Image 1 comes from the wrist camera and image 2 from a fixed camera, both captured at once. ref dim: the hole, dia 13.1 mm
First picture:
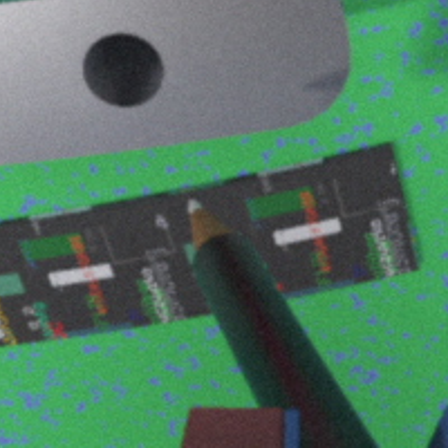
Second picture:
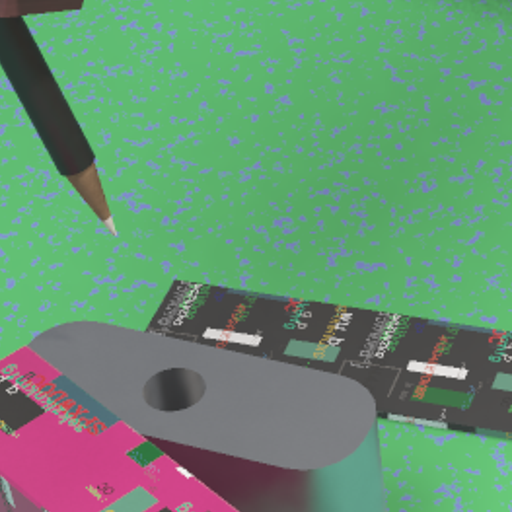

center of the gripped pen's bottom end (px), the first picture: (191, 201)
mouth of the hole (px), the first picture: (123, 70)
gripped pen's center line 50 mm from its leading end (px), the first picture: (310, 417)
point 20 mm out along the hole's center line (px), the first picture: (108, 126)
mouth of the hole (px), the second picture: (174, 389)
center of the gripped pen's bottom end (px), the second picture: (114, 234)
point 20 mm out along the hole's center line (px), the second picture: (159, 315)
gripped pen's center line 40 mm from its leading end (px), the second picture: (24, 65)
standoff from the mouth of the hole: 32.2 mm
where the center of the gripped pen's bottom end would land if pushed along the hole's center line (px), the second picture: (140, 356)
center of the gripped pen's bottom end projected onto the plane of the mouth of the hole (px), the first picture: (201, 100)
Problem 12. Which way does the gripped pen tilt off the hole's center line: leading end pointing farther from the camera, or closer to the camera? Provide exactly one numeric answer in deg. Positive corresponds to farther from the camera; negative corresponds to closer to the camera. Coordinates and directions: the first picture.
8
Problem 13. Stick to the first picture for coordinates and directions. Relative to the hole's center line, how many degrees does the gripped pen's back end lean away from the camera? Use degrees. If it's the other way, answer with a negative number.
-8
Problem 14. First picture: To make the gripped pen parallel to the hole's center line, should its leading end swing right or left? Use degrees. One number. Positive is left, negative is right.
-14
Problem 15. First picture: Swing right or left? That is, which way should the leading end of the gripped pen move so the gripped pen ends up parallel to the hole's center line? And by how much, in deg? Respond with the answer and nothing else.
right, 14°
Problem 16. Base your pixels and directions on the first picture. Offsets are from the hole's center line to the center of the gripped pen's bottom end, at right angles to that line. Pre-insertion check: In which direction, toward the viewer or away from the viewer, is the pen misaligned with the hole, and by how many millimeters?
Away from the viewer, 2.7 mm
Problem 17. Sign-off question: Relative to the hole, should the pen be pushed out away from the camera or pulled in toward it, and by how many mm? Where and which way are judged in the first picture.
In toward the camera, 2.7 mm
